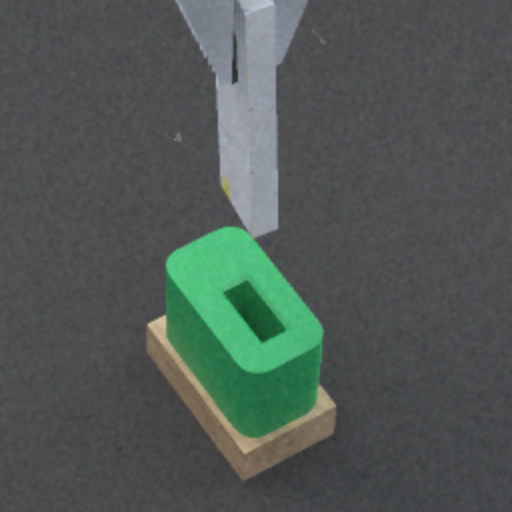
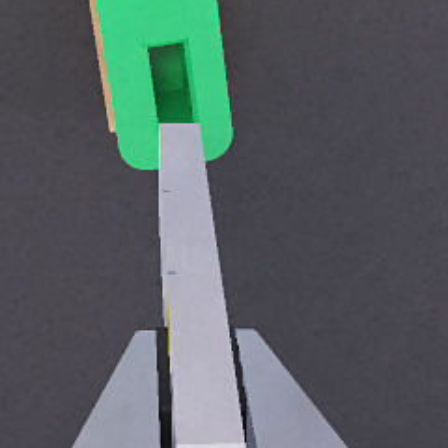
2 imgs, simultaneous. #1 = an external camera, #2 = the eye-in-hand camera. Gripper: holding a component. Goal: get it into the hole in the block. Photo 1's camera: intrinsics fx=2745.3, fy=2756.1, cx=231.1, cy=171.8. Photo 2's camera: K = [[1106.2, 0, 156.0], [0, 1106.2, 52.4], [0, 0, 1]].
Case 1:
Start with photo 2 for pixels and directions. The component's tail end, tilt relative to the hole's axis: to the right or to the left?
Left

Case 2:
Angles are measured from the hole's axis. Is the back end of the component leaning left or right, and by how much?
Left, 4°

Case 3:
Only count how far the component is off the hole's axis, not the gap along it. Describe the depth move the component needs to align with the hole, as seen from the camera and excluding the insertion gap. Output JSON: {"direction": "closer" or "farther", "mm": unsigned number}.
{"direction": "farther", "mm": 0.9}

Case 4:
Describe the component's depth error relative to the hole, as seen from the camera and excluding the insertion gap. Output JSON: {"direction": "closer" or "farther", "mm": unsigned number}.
{"direction": "closer", "mm": 0.9}

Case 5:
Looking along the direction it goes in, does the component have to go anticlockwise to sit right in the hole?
Yes

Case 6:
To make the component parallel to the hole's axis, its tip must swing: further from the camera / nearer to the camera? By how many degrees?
0 degrees

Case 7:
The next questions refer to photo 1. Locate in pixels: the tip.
[249, 207]

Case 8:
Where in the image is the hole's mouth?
[254, 308]

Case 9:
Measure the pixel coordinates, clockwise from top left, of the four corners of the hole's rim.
[222, 289], [247, 277], [287, 327], [261, 340]

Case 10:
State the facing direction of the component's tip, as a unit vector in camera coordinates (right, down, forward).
[0.02, 0.60, 0.80]

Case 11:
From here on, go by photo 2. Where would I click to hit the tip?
[178, 169]

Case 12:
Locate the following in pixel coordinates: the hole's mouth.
[171, 87]

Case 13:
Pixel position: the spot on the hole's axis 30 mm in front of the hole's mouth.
[187, 146]

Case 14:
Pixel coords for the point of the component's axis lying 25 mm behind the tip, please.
[185, 243]

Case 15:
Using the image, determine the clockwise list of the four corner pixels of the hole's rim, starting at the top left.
[147, 49], [183, 43], [194, 125], [159, 130]

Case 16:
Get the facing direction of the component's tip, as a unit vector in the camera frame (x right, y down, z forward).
[-0.02, -0.33, 0.94]

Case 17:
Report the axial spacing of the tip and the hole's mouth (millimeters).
40.2

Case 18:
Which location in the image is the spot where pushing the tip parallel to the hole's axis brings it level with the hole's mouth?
[158, 86]

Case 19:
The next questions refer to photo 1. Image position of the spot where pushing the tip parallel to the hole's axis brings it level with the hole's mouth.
[244, 311]

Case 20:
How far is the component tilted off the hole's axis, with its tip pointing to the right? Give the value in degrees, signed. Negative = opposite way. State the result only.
+3

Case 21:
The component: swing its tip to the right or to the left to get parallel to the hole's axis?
Left
